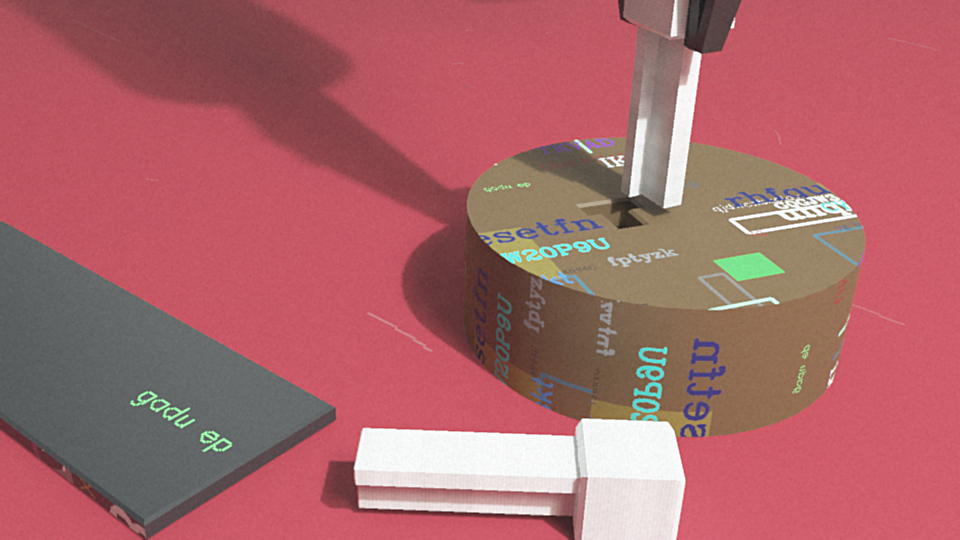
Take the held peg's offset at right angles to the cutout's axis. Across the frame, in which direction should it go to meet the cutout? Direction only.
left

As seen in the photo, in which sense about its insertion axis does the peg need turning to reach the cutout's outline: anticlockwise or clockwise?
clockwise

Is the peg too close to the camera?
No.

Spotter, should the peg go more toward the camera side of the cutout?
Yes

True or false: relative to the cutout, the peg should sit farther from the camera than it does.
False
